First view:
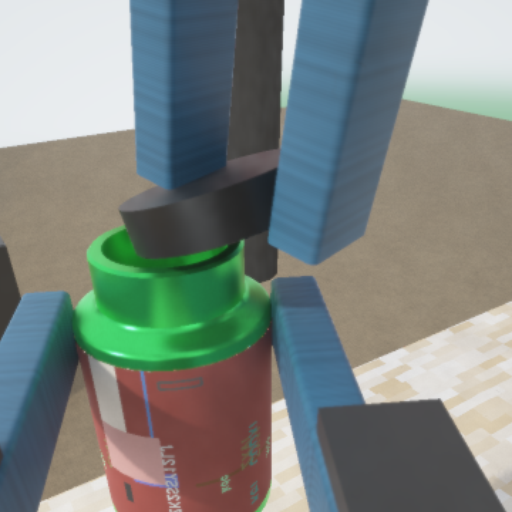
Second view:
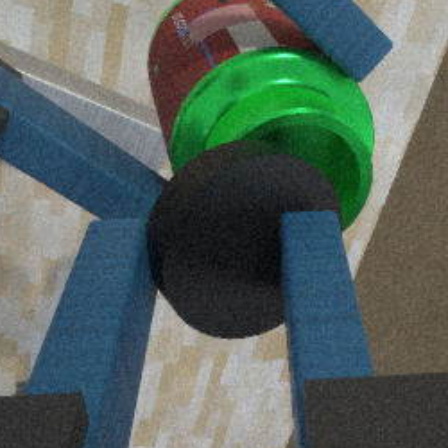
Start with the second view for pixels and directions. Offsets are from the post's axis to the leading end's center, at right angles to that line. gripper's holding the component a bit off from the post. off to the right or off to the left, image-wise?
to the left
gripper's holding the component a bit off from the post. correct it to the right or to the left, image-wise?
to the right
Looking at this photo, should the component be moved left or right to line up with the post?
It should be moved right.
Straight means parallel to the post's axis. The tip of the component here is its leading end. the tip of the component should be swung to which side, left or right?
right
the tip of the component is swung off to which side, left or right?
left
